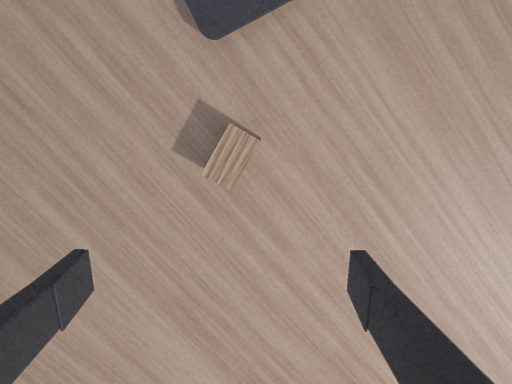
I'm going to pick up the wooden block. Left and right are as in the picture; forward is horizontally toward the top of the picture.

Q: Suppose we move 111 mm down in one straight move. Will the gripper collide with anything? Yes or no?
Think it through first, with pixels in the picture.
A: Path of the gripper's tip: (220, 270) to (237, 176)
Height above the table: 137 mm to 26 mm
Nothing is in the way.
Answer: No
